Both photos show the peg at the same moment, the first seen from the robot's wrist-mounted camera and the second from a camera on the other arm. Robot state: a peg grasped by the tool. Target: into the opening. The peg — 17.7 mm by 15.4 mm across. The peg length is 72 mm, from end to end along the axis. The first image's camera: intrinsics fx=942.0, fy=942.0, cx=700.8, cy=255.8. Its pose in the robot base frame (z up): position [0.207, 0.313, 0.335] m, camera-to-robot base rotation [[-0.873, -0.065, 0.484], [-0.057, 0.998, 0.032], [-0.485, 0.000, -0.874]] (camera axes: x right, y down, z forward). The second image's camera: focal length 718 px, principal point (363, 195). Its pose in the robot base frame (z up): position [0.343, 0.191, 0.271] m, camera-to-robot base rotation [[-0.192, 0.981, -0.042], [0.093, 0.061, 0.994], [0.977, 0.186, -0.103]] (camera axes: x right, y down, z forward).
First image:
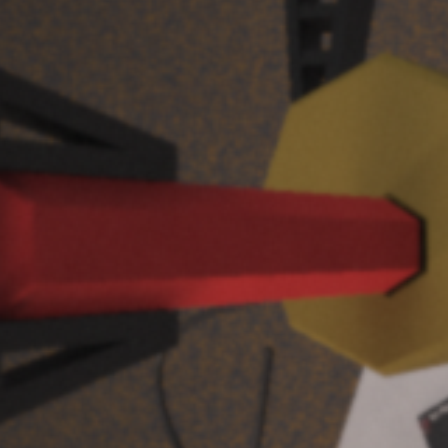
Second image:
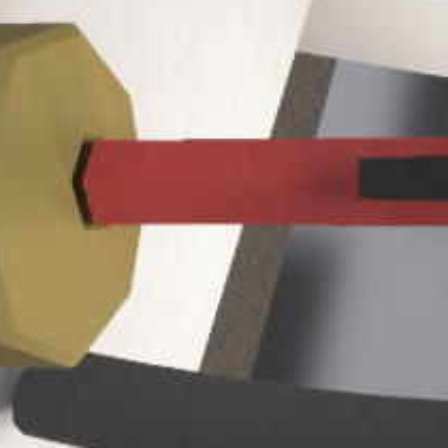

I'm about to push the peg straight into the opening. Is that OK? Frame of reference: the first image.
Yes. It's lined up and straight, so slide it straight in.
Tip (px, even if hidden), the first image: (384, 245)
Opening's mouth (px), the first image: (388, 245)
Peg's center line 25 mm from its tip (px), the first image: (287, 245)
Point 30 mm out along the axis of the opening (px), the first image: (269, 245)
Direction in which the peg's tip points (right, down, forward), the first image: [0.31, -0.01, 0.95]
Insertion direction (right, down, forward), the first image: [0.31, -0.01, 0.95]
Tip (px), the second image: (103, 182)
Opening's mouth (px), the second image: (97, 182)
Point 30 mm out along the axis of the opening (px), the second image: (254, 182)
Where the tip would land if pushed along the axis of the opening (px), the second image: (97, 182)
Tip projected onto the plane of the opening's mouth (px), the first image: (388, 245)
